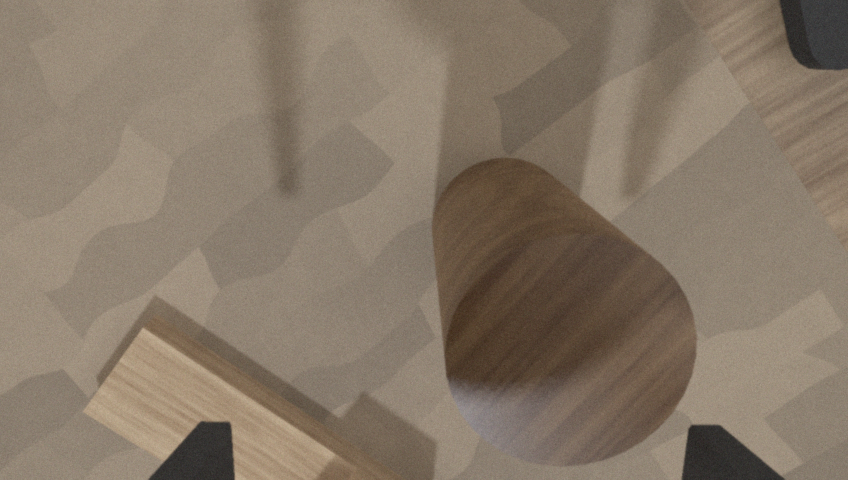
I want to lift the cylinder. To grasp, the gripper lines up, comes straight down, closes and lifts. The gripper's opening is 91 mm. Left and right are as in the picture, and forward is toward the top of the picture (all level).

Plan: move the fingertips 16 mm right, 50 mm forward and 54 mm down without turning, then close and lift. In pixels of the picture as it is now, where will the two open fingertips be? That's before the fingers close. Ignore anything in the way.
[336, 163] and [683, 168]

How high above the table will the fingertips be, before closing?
18 mm

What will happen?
It's held firmly, and lifts cleanly.
